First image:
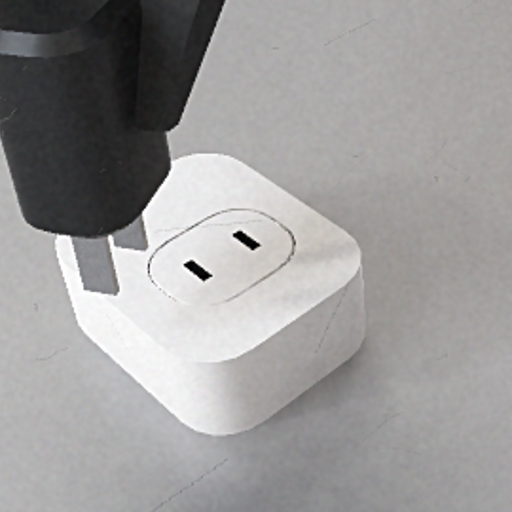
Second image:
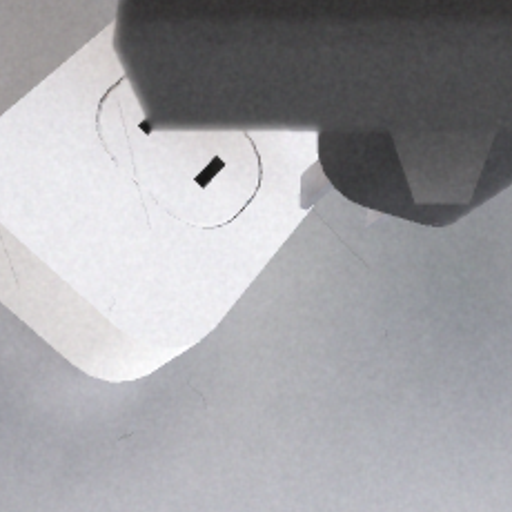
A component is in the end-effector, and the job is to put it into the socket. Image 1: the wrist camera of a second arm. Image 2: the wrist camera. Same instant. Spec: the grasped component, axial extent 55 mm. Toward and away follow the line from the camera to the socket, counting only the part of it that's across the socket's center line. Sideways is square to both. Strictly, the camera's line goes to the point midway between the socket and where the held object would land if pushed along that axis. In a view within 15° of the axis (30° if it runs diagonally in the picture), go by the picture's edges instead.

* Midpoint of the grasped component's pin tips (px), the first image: (117, 269)
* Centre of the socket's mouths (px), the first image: (222, 255)
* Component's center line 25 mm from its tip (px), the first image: (92, 158)
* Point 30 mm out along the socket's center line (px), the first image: (201, 137)
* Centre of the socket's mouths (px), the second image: (182, 145)
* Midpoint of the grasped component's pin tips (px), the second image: (336, 203)
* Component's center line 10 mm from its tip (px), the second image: (366, 178)
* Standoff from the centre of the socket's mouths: 14.6 mm
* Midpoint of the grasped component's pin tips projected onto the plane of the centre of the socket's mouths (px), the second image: (294, 233)
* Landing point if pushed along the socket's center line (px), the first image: (132, 324)
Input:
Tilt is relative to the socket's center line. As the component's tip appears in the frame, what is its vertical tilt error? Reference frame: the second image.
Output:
Tip tilted down
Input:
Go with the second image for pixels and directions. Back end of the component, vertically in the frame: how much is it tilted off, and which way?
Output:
2°, up
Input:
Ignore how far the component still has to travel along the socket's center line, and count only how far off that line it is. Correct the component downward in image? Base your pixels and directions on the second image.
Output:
No
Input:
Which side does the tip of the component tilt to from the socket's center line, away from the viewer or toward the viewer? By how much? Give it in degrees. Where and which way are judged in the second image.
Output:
2° away
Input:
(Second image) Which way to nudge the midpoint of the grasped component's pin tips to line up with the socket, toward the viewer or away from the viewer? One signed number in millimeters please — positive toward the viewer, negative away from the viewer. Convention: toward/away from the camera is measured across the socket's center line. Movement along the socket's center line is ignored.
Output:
5.8
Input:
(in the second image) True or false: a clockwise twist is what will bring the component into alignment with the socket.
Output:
True
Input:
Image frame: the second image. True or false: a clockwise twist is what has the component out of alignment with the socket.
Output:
False
